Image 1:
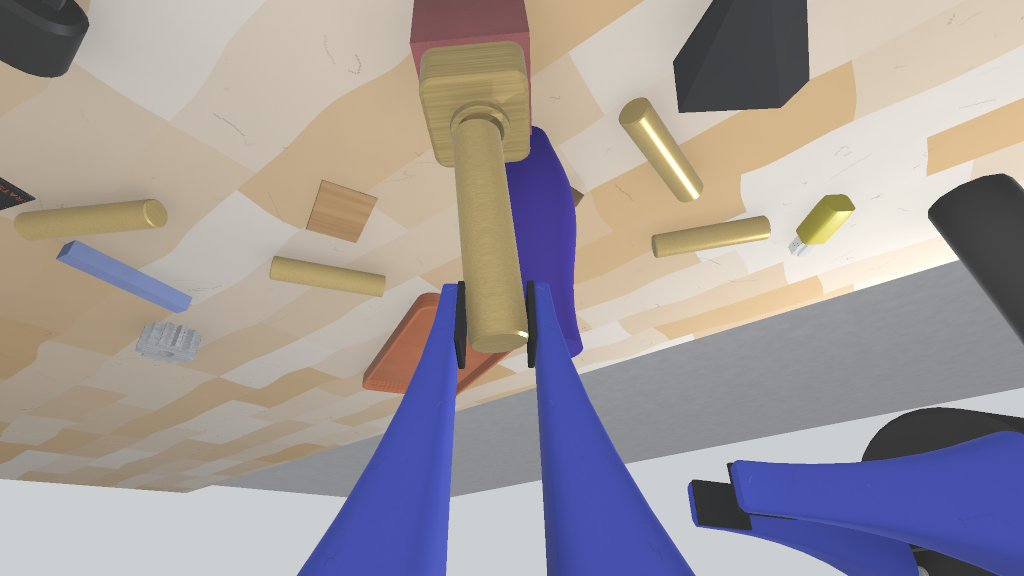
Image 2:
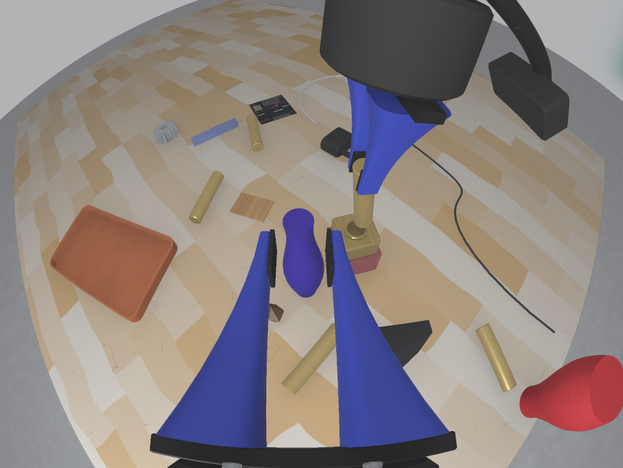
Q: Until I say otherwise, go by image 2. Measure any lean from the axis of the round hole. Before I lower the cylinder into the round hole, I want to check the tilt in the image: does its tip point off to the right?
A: Yes

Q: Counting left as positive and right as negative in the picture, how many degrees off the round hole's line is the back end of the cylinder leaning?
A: 5°

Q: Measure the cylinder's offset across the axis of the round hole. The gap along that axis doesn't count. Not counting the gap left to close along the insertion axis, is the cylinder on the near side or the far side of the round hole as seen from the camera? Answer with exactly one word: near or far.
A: far

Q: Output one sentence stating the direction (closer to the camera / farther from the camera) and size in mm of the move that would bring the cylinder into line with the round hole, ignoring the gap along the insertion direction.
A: Move it 3.5 mm closer to the camera.

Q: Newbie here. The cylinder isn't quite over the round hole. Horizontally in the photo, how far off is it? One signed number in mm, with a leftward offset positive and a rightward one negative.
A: -4.3 mm

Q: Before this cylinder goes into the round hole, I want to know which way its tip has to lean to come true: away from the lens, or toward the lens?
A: Toward the lens

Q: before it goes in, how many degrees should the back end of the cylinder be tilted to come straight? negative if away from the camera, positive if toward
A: -6°
